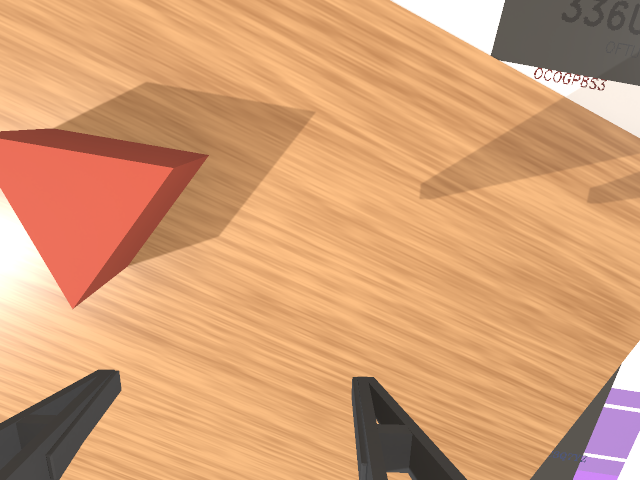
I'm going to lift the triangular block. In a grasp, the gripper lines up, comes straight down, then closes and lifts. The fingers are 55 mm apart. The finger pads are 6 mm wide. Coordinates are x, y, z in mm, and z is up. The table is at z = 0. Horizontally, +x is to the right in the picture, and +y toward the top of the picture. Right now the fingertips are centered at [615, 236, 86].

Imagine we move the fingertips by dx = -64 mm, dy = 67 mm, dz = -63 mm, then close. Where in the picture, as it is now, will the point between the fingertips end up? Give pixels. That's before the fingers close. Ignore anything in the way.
[71, 97]

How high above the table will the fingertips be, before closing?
23 mm

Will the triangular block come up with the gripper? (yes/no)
no
